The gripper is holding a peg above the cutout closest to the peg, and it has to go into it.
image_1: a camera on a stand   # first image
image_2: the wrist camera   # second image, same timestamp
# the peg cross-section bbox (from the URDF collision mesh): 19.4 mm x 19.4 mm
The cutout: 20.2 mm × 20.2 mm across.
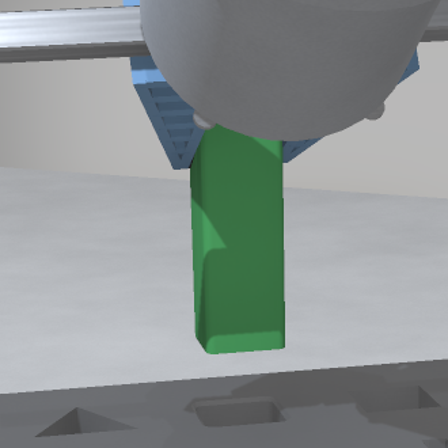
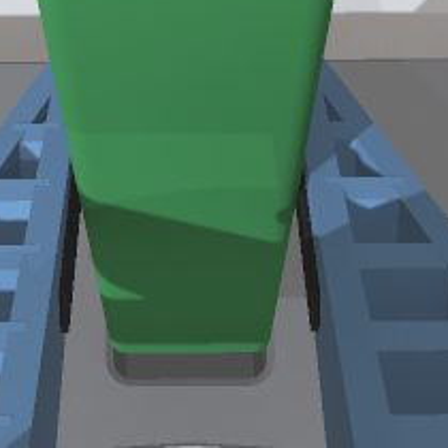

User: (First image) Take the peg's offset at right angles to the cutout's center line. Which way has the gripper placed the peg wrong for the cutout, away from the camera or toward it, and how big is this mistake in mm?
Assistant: Toward the camera, 1.1 mm.
